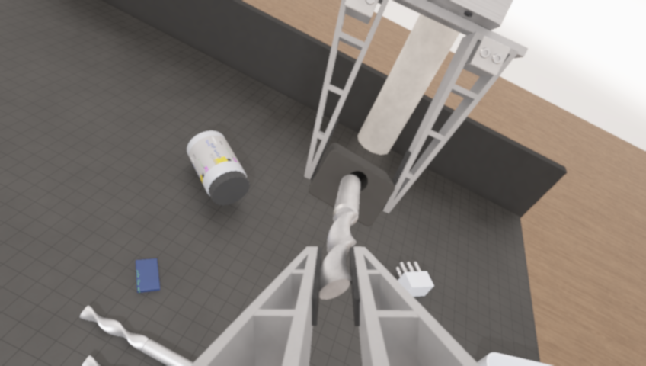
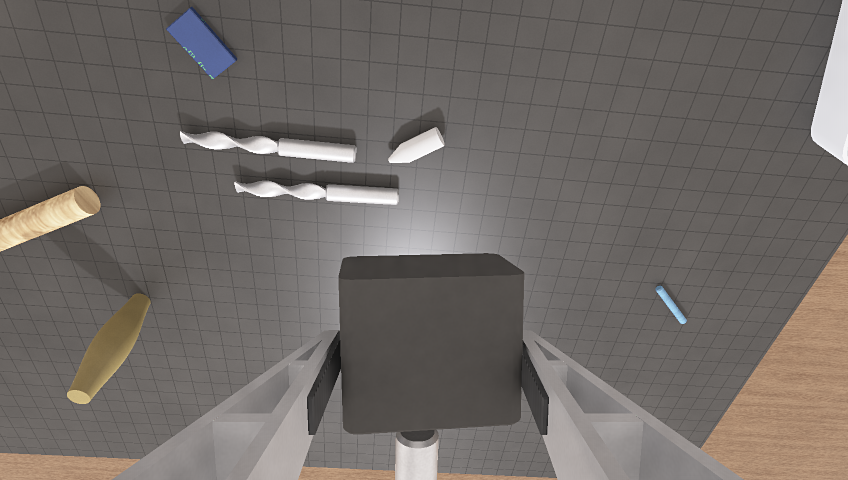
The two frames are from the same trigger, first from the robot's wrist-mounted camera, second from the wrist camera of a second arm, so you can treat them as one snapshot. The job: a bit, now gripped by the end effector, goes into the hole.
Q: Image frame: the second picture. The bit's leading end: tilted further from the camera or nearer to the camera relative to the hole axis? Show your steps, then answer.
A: Leading end at (417, 430)
10 mm back along its center line: (416, 460)
If it were straight, that would be at (417, 463)
The difference has a component of 2.2 px further from the camera
At about 1.94 px/mm, that's 2.2 / 1.94 = 1.1 mm
Its back end leans asin(1.1 / 10) = 6° that way, so its leading end points nearer to the camera
So: nearer

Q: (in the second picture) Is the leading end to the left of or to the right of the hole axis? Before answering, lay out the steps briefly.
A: Leading end at (417, 430), hole at (431, 412)
Gap along the axis ≈ 6.5 mm
Pushed straight in, it lands at (417, 409)
Its miss has a component of 14.5 px to the left
Scale that way ≈ 3.55 px/mm
Offset = 14.5 / 3.55 = 4.1 mm
So: left
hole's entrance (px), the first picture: (357, 181)
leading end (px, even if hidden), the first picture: (350, 183)
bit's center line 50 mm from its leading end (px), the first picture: (345, 213)
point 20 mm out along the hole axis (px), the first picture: (359, 188)
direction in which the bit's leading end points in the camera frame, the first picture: [0.10, -0.30, 0.95]
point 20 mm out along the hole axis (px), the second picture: (432, 478)
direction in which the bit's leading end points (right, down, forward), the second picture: [0.03, -0.96, -0.27]
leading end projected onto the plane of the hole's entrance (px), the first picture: (350, 181)
